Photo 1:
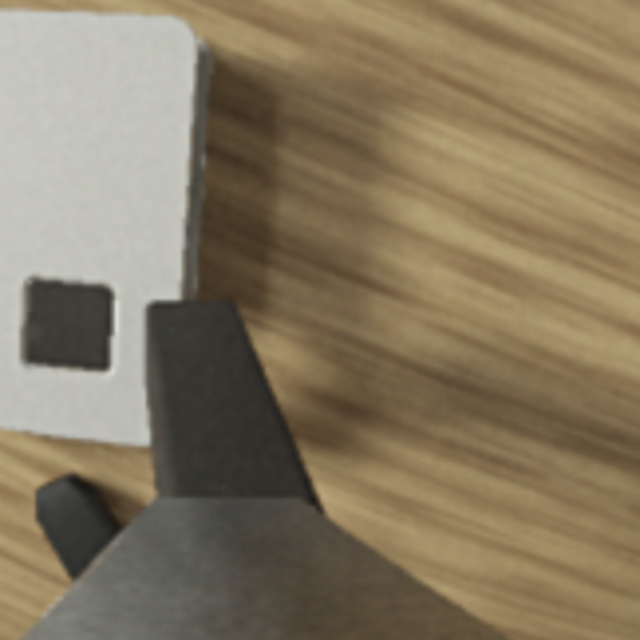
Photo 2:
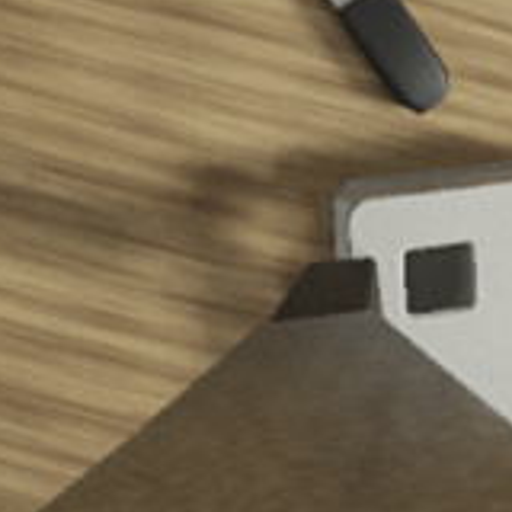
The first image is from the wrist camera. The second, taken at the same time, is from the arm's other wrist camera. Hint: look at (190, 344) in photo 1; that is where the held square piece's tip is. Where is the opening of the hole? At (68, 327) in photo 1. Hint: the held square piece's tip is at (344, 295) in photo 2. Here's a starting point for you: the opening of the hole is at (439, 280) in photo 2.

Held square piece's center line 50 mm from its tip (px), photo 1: (221, 473)
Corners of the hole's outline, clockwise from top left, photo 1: (27, 278), (115, 287), (110, 375), (23, 366)
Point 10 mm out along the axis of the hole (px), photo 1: (55, 337)
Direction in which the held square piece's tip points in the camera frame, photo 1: [-0.09, -0.14, 0.99]
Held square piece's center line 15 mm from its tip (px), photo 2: (339, 309)
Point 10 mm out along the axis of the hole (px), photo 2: (451, 292)
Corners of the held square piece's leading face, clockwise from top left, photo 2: (303, 263), (376, 255), (384, 325), (312, 333)
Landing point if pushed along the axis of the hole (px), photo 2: (342, 291)
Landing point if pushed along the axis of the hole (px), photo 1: (192, 341)
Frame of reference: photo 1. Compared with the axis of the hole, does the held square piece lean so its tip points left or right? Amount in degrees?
Left, 11°
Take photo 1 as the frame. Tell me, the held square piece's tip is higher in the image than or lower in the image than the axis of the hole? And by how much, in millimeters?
Lower, 2 mm
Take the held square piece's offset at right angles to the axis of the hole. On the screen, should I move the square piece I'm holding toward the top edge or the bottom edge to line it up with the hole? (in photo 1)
top
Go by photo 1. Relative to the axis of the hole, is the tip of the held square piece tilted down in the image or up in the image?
Up
